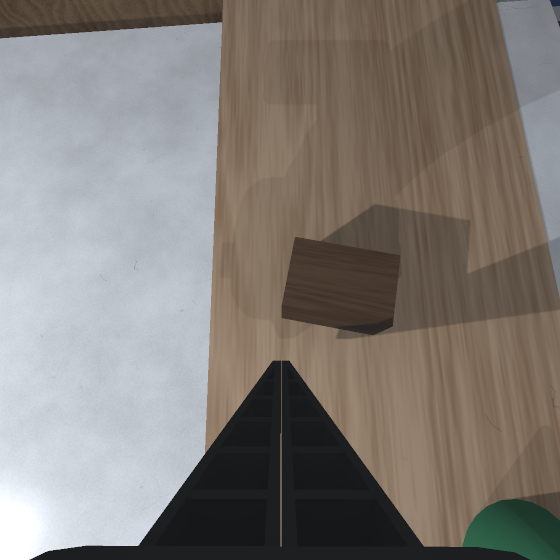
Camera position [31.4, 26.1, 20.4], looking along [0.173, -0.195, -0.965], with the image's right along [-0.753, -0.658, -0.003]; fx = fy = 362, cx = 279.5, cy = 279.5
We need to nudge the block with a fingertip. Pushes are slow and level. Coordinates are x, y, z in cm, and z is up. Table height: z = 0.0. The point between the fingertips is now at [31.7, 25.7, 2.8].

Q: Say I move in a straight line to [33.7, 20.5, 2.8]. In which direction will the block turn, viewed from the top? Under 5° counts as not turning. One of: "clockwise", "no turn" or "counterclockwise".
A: clockwise

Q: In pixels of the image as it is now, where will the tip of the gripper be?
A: [319, 262]

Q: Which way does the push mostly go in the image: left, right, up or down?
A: up
